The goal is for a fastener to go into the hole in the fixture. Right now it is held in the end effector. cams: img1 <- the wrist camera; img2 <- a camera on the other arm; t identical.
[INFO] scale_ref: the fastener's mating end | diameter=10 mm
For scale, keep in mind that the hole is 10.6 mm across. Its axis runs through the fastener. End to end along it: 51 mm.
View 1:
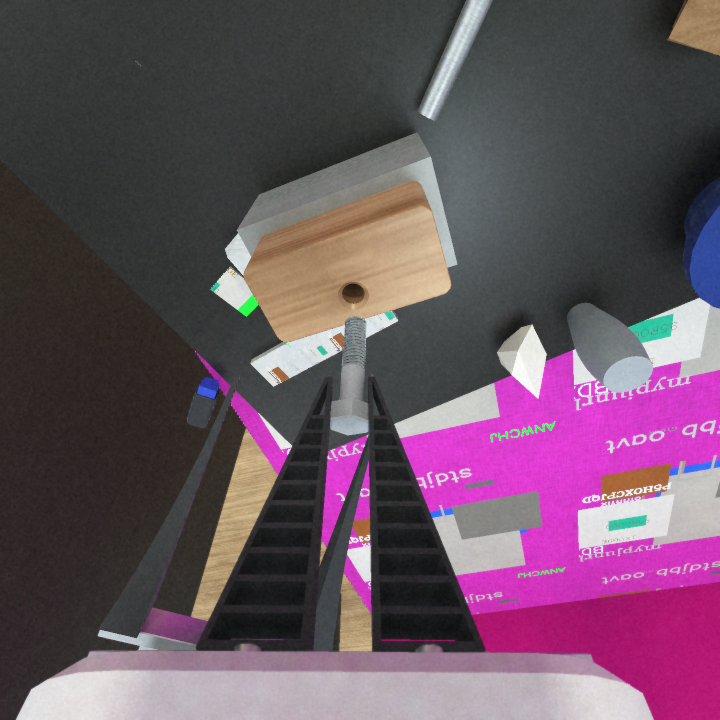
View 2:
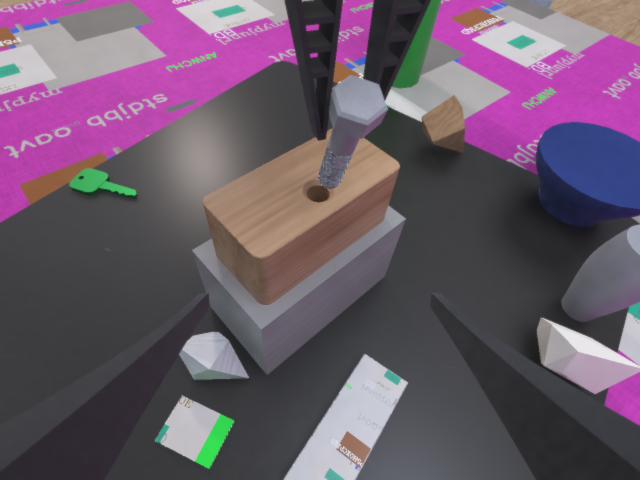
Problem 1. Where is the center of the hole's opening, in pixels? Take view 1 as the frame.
(353, 295)
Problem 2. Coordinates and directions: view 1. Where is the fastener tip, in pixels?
(355, 322)
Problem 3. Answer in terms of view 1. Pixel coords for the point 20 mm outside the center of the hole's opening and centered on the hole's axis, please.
(352, 318)
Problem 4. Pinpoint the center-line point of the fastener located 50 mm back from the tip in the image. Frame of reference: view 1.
(349, 423)
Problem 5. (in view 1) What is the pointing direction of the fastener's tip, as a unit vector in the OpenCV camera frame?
[0.04, -0.83, 0.56]
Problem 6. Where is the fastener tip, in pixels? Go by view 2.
(329, 178)
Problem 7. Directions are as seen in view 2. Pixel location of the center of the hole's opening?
(318, 190)
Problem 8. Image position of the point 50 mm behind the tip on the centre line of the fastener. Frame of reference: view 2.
(358, 100)
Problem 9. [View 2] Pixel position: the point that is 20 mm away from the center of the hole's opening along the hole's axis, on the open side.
(321, 156)
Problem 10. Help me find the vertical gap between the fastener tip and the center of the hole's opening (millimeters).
13 mm
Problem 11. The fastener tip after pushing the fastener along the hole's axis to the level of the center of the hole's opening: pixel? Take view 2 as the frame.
(326, 200)
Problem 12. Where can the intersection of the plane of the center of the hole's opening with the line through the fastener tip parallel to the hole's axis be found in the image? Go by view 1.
(356, 308)
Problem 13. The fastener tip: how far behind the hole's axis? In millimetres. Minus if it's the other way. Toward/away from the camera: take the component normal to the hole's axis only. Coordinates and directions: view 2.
-5
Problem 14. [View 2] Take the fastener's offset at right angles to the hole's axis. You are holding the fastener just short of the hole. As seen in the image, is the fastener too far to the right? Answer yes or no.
Yes
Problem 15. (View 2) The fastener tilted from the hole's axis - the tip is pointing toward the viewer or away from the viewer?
Away
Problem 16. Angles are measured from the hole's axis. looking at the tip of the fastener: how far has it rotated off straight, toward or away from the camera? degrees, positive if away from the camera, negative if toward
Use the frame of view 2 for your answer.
+18°
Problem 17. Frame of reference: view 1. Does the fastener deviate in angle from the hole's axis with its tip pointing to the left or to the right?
Right
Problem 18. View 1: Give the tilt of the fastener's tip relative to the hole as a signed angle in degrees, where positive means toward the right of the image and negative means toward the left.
+2°
